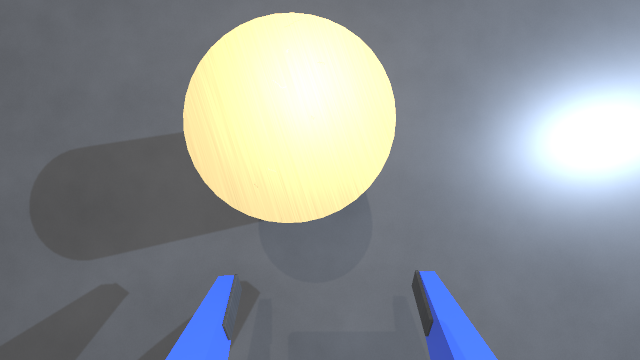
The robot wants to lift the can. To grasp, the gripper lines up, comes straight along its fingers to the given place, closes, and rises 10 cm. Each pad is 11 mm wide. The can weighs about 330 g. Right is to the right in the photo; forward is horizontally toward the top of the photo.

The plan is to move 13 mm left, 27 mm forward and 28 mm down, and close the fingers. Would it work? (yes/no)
no
